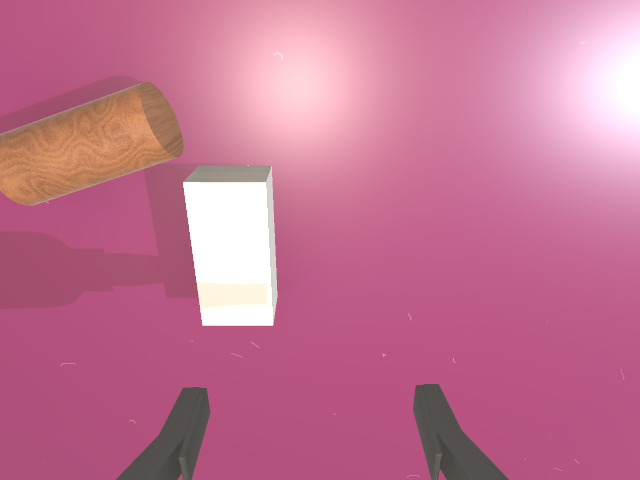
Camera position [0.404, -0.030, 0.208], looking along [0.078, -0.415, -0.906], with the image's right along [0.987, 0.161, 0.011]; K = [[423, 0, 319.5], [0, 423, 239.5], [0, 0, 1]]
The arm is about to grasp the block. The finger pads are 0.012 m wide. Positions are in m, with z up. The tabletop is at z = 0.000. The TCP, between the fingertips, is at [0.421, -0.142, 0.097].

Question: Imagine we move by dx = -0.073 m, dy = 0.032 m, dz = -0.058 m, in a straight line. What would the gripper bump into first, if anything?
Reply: Nothing

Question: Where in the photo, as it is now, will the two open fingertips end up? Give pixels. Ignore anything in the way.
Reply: [72, 222] and [240, 220]

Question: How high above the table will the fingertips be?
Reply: 0.039 m

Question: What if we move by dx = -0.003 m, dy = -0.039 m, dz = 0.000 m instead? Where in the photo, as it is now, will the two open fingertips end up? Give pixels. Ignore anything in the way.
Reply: [195, 472] and [380, 469]

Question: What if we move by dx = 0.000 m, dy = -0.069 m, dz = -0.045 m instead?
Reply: [221, 432] and [361, 430]

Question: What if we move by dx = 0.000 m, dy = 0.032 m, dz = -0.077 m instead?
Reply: [248, 229] and [397, 227]

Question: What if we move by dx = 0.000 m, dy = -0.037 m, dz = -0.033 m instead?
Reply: [221, 404] and [378, 402]
